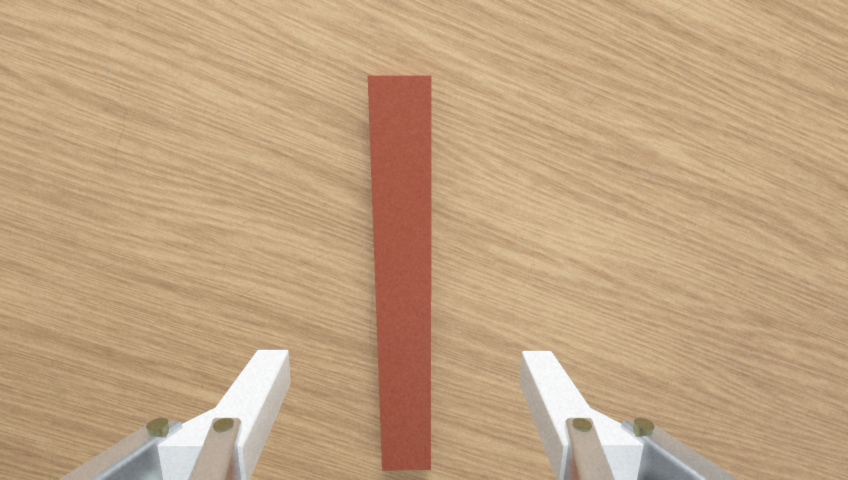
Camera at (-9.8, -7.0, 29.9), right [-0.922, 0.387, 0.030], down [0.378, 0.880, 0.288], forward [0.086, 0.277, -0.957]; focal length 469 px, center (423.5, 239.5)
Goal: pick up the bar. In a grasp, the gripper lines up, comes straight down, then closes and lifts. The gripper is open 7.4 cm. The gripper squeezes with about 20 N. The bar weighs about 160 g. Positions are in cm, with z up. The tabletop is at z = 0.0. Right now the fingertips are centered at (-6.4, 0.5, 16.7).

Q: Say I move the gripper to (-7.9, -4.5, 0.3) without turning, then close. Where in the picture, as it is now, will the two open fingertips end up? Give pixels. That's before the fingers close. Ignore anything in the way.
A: (337, 149) and (456, 151)

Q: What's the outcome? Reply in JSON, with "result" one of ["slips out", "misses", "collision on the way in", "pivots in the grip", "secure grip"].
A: {"result": "secure grip"}

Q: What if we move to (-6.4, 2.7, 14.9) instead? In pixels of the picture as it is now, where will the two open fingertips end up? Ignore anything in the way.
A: (328, 388) and (528, 388)

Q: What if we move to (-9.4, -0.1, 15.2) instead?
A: (371, 298) and (586, 300)

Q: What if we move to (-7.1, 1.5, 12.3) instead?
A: (341, 323) and (519, 324)

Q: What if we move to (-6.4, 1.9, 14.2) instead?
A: (322, 361) and (517, 362)

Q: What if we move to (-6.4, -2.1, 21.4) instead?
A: (174, 389) and (529, 390)

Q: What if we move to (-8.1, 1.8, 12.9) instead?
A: (364, 325) and (547, 326)

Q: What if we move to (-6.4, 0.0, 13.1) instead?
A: (305, 305) and (495, 307)

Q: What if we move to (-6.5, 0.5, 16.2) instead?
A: (296, 357) and (519, 358)
